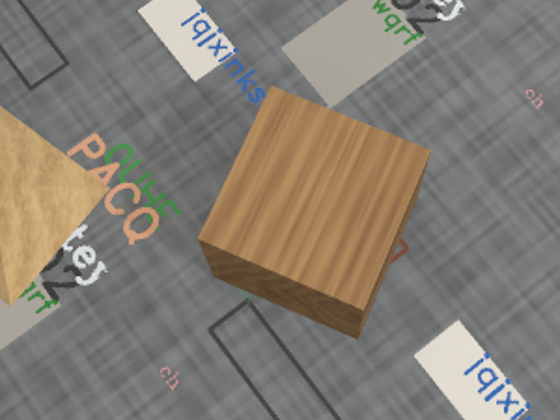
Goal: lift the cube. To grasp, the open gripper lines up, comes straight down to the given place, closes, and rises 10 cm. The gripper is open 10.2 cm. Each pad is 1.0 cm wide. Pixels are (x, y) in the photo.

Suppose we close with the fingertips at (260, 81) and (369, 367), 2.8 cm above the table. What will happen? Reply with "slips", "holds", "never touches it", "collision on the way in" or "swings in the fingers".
holds
